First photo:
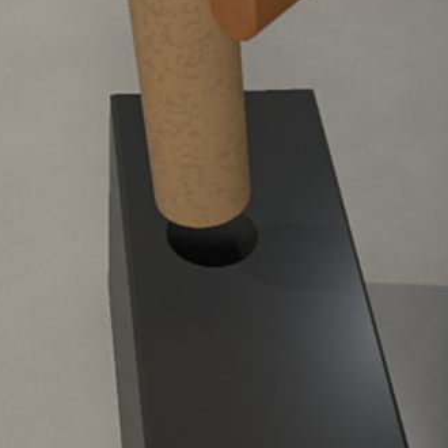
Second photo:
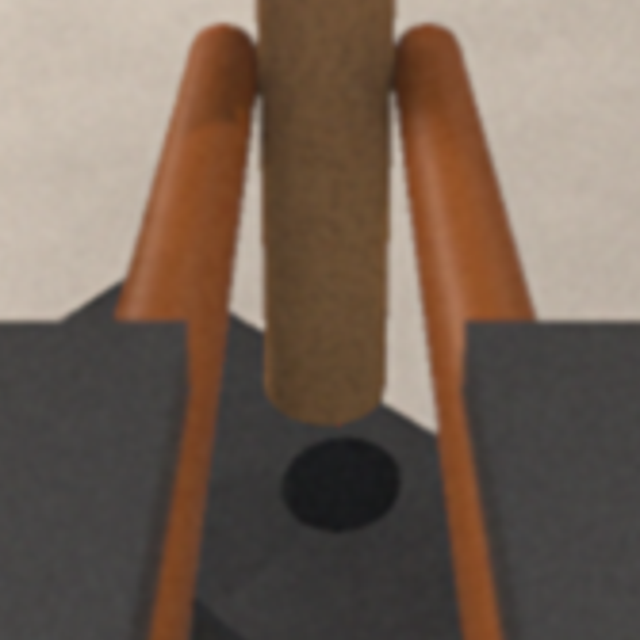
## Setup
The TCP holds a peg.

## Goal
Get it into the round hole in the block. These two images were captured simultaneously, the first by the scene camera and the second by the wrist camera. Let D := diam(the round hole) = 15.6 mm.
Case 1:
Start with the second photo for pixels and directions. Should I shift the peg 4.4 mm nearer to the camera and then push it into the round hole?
Not yet. Tilt the peg's upper end 6.0° to the left and 4.5° nearer to the camera, pivoting on its bottom. Then make that move, and guide it straight in.
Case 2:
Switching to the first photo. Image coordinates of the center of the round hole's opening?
(211, 234)
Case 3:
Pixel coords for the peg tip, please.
(203, 197)
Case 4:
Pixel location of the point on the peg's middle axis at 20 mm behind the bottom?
(193, 100)
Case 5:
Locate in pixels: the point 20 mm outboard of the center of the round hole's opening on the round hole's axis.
(219, 145)
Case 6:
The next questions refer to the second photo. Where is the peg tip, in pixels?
(325, 388)
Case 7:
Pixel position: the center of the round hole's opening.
(341, 482)
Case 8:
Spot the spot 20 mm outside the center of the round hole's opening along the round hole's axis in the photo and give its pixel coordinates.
(326, 366)
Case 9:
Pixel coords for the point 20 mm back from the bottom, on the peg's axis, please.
(325, 255)
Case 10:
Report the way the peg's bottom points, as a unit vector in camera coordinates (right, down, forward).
[0.00, 0.92, 0.40]
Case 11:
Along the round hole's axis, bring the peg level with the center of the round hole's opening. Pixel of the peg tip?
(334, 457)
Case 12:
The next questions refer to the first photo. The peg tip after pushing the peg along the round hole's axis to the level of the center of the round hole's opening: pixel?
(199, 249)
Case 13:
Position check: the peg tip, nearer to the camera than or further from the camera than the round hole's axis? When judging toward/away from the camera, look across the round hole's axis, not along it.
Nearer
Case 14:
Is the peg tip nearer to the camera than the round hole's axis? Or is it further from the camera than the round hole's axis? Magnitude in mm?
Nearer, 3.9 mm
